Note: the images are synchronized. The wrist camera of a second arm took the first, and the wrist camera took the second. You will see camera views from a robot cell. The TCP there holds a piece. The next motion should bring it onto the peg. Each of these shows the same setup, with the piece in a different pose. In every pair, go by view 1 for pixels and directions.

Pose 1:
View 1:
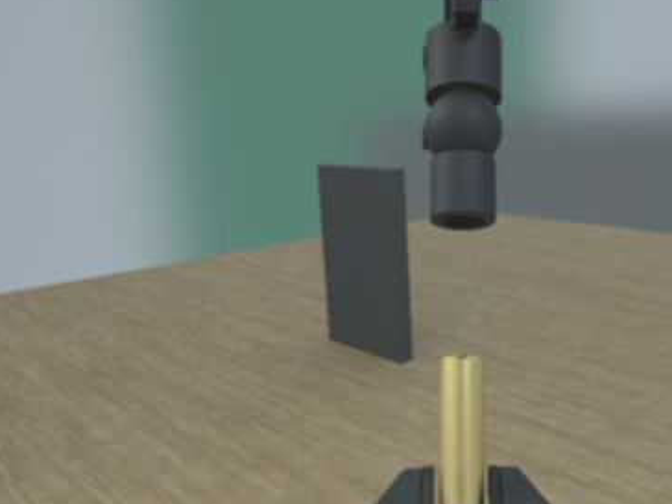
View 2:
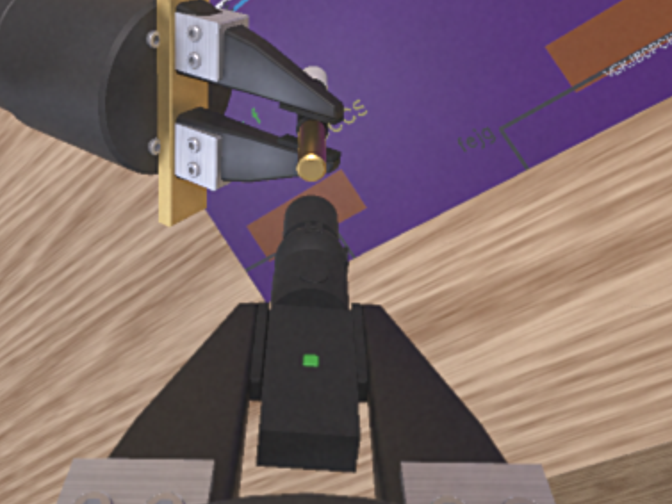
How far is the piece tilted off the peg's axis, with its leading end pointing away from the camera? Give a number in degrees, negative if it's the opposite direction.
0
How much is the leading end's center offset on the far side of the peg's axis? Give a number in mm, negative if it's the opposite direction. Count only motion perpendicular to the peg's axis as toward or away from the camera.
0

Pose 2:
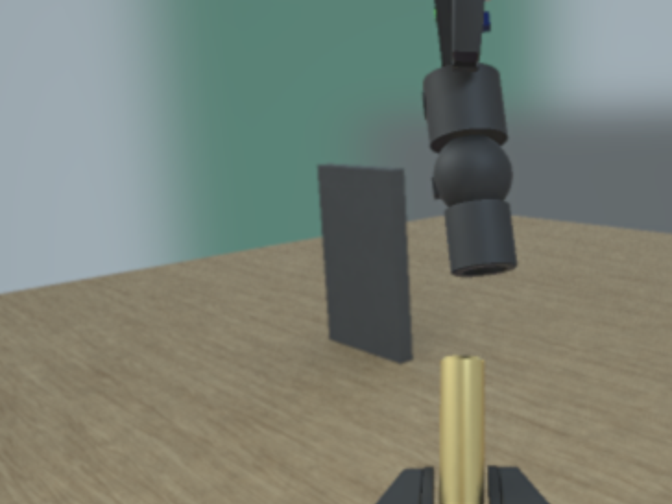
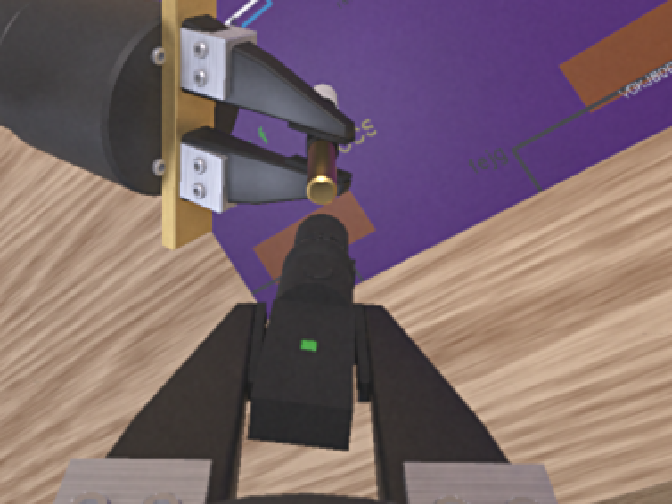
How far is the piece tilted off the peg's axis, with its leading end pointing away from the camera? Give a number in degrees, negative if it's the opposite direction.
3
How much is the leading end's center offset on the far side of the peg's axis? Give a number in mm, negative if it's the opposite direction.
0

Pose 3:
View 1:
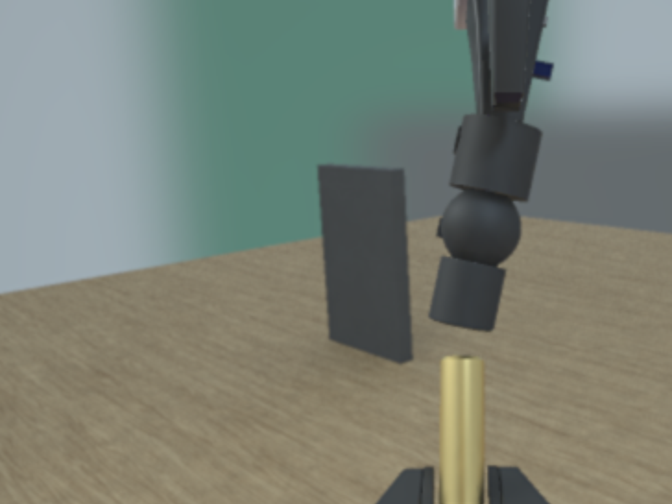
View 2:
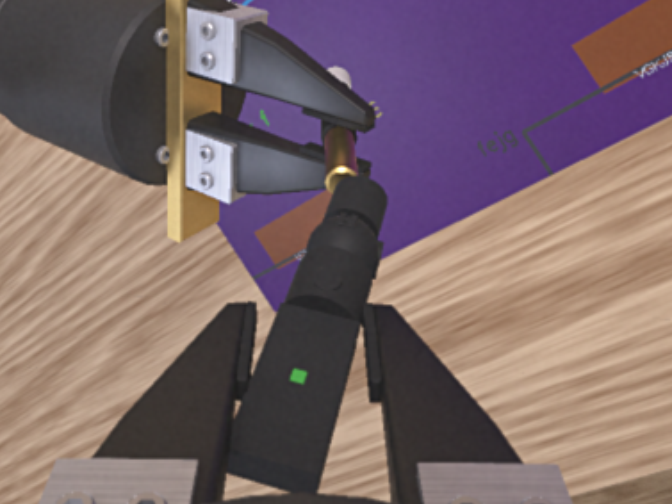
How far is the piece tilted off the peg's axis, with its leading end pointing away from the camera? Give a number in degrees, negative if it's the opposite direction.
14
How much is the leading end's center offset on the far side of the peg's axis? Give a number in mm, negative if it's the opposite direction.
4
